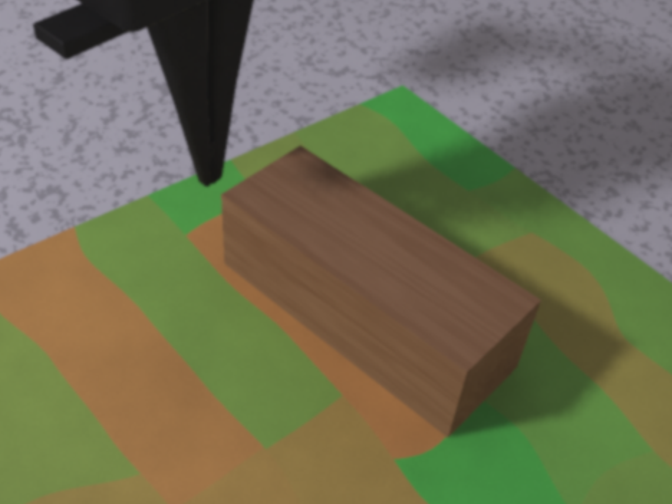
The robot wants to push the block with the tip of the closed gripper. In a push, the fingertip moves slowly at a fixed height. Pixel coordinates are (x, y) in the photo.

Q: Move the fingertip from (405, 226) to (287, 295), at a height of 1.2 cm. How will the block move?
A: It slides, and turns counterclockwise by about 45° (seen from above).
